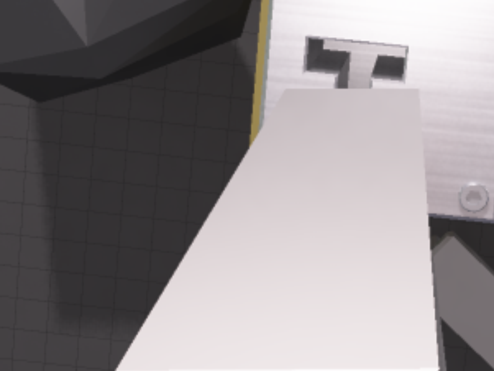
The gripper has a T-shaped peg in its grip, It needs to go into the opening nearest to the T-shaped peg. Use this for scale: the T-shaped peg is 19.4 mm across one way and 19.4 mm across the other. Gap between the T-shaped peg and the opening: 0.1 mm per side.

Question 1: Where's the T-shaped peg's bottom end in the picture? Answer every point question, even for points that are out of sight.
(353, 152)

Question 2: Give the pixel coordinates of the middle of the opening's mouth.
(352, 91)

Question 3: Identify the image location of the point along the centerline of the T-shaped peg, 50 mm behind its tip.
(333, 250)

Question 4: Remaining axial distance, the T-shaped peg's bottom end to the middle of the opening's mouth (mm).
Can't tell exactly when looking along the axis: probably 61 to 87 mm. A side view would settle it.

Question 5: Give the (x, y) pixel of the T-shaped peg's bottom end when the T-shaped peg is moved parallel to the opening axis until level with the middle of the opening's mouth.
(372, 89)

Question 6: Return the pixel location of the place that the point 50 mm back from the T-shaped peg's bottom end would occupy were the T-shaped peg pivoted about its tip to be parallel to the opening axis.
(326, 239)

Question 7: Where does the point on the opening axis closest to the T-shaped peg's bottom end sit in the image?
(326, 154)

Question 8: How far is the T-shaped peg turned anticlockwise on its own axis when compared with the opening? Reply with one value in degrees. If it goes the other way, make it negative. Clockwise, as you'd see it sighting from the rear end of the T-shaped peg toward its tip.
+6

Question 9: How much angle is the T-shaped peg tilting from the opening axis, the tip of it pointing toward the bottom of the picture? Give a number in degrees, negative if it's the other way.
-1

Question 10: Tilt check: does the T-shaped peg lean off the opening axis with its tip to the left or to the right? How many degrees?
left, 1°
